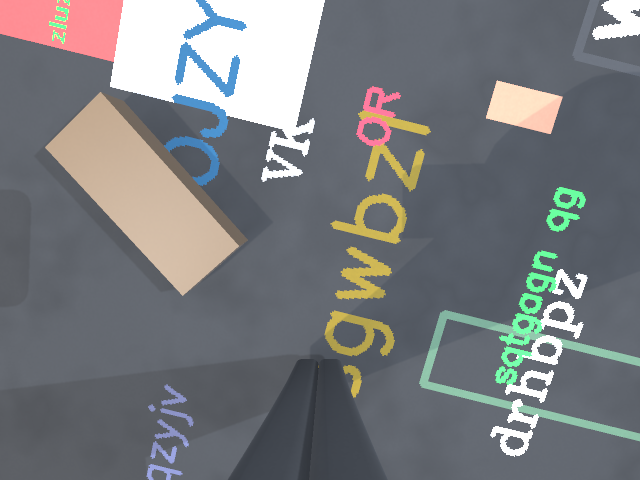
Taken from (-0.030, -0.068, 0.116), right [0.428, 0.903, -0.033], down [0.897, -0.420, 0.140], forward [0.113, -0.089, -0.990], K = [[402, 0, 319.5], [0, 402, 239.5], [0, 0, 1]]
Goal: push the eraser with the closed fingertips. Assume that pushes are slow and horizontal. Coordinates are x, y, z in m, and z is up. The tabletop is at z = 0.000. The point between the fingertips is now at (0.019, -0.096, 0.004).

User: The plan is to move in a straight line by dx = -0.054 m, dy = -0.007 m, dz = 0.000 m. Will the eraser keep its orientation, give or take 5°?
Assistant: No

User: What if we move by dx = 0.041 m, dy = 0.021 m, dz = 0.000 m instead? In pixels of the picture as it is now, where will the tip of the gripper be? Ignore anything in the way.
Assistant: (441, 466)
